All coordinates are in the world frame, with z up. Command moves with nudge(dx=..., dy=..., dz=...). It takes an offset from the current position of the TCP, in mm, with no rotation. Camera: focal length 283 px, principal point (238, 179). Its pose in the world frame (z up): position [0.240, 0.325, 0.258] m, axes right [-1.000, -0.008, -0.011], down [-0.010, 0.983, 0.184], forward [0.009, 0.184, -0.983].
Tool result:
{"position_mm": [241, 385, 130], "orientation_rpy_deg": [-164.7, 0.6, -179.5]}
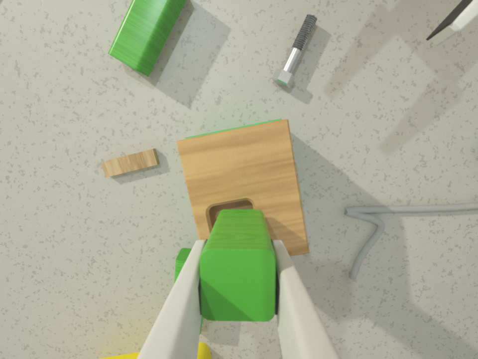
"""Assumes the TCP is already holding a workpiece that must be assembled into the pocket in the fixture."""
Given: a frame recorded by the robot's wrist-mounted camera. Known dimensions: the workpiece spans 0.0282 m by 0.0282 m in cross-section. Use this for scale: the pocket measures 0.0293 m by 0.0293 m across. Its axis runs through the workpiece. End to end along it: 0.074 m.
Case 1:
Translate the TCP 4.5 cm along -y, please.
nudge(dx=0, dy=-45, dz=0)

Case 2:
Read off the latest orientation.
[-164.7, 0.6, -179.5]

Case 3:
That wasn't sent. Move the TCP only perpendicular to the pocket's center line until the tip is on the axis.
nudge(dx=5, dy=-1, dz=0)
